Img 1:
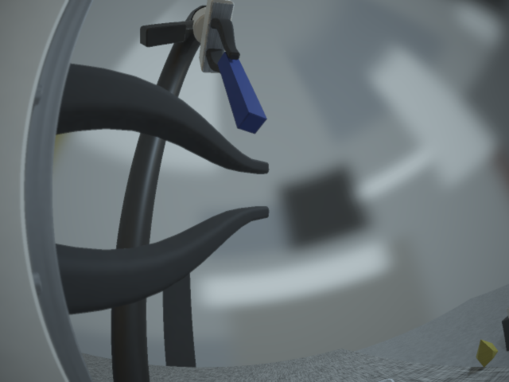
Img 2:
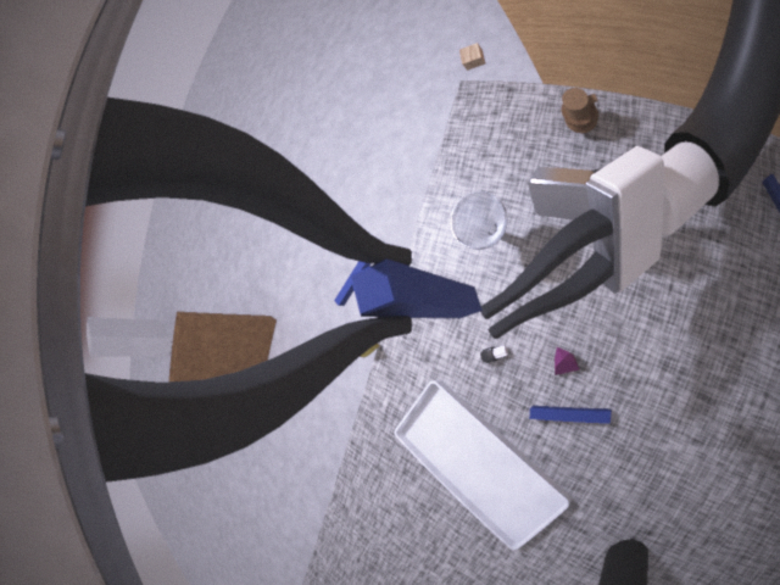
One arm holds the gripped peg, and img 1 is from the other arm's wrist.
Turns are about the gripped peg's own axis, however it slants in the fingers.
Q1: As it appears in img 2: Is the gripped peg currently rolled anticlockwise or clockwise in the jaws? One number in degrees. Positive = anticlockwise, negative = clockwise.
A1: 20

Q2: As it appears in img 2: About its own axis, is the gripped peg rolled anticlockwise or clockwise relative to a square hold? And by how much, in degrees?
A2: 20 deg anticlockwise

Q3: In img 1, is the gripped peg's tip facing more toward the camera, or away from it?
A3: toward

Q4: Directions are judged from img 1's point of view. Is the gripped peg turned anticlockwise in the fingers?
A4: no
